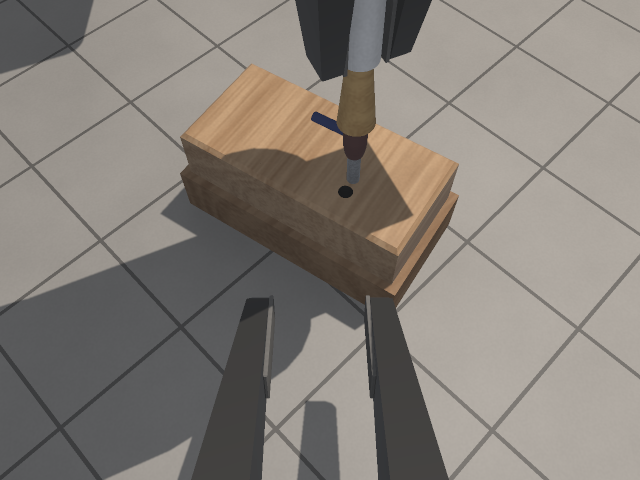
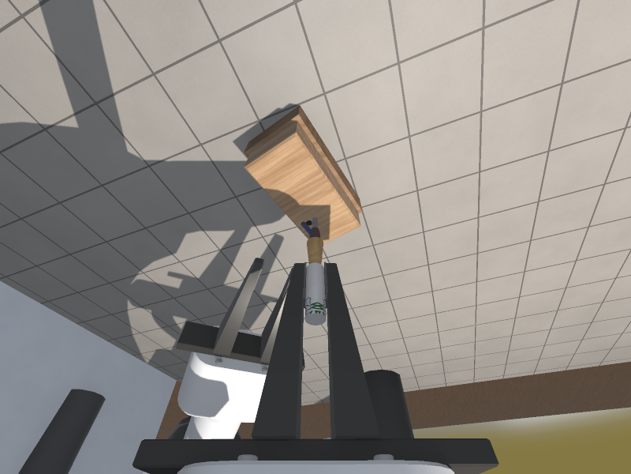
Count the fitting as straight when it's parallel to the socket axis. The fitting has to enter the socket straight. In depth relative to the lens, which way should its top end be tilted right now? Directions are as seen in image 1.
Toward the lens

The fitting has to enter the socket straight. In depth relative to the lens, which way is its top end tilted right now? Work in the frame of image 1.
Away from the lens

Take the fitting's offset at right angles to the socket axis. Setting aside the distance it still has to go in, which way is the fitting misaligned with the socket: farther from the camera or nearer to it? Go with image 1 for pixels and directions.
Farther

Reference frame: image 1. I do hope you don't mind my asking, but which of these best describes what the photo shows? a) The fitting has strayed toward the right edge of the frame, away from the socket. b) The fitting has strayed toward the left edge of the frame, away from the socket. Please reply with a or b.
a

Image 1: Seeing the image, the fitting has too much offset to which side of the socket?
The right
